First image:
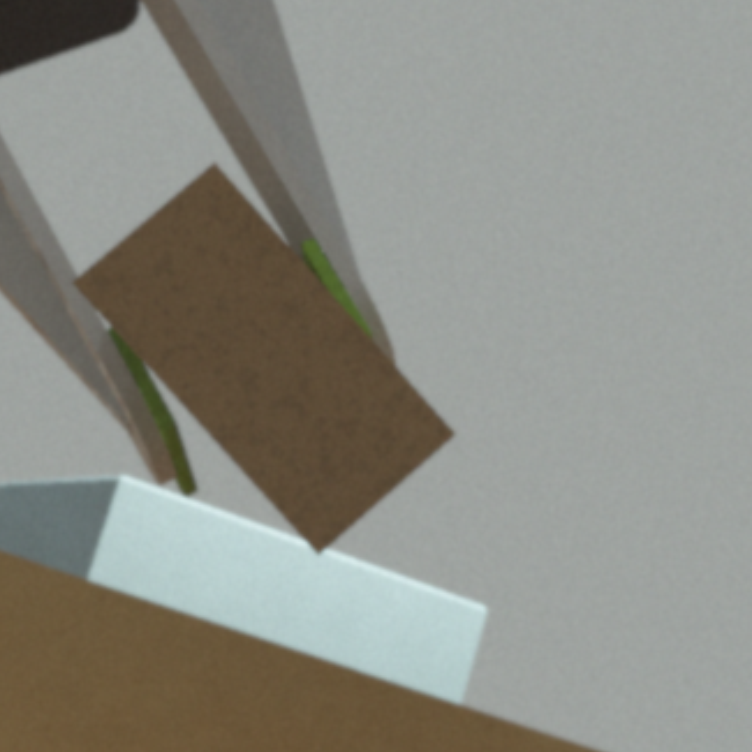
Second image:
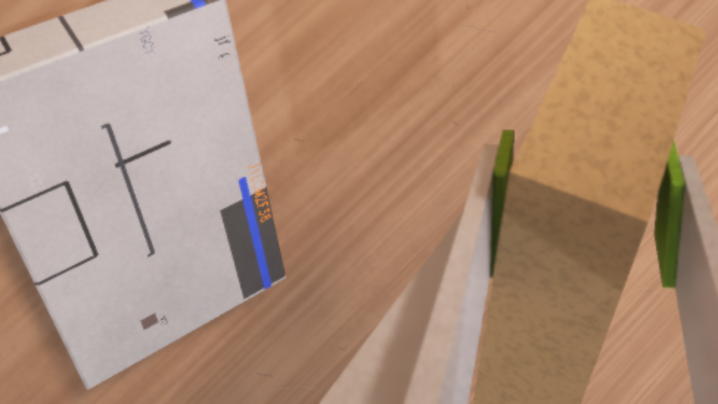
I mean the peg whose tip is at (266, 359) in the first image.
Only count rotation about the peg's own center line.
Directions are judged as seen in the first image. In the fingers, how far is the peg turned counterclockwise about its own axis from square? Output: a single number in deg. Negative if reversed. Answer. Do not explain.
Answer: 16

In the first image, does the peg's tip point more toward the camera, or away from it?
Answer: toward

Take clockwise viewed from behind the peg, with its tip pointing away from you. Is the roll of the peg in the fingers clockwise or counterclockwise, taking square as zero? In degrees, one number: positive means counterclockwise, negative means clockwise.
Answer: -16
